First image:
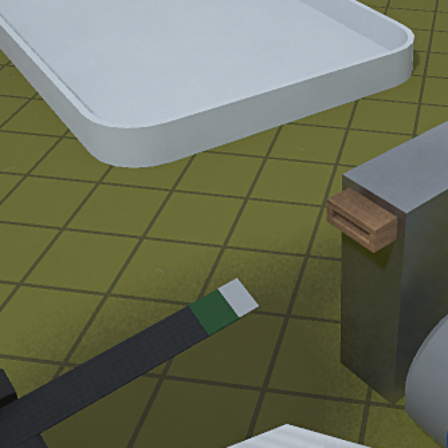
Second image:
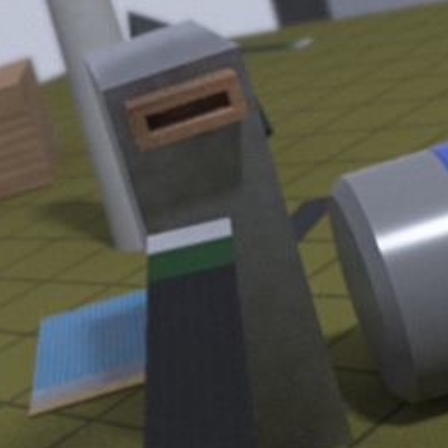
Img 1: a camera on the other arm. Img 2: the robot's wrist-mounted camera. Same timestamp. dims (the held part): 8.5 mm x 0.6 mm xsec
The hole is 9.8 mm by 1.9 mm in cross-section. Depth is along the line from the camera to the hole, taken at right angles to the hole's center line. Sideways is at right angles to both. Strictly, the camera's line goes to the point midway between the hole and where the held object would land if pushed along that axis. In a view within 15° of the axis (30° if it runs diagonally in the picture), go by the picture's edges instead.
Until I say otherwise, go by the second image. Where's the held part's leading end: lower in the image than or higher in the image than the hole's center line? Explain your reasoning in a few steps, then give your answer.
Tip at (188, 229), hole at (188, 112)
Gap along the axis ≈ 20.5 mm
Pushed straight in, it lands at (165, 188)
Its miss has a component of 75.3 px toward the bottom of the picture
Scale that way ≈ 8.47 px/mm
Offset = 75.3 / 8.47 = 8.9 mm
Answer: lower
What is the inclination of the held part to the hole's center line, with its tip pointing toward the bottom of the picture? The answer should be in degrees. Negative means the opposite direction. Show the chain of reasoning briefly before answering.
Tip at (188, 229)
30 mm back along its center line: (196, 392)
If it were straight, that would be at (240, 320)
The difference has a component of 75.0 px toward the bottom of the picture
At about 12.03 px/mm, that's 75.0 / 12.03 = 6.2 mm
Its tail end leans asin(6.2 / 30) = 12° that way, so its tip points toward the top of the picture
Answer: -12
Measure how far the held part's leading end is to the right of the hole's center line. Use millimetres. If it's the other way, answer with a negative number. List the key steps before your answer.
Tip at (188, 229), hole at (188, 112)
Gap along the axis ≈ 20.5 mm
Pushed straight in, it lands at (165, 188)
Its miss has a component of 21.4 px left
Scale that way ≈ 8.55 px/mm
Offset = 21.4 / 8.55 = 2.5 mm
Answer: -2.5
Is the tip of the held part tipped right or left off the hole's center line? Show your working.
Tip at (188, 229)
30 mm back along its center line: (196, 392)
If it were straight, that would be at (240, 320)
The difference has a component of 40.2 px left
At about 12.62 px/mm, that's 40.2 / 12.62 = 3.2 mm
Its tail end leans asin(3.2 / 30) = 6° that way, so its tip points right
Answer: right
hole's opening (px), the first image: (349, 225)
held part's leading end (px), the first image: (248, 292)
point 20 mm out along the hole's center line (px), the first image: (265, 273)
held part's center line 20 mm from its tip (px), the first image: (145, 350)
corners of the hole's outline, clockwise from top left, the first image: (332, 210), (368, 233), (367, 241), (332, 218)
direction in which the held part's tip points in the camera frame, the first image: [0.81, -0.43, 0.40]
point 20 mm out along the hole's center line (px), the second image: (215, 141)
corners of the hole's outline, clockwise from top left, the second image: (145, 118), (226, 91), (231, 107), (150, 134)
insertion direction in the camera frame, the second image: [-0.04, -0.23, 0.97]
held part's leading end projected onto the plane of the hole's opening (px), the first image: (331, 244)
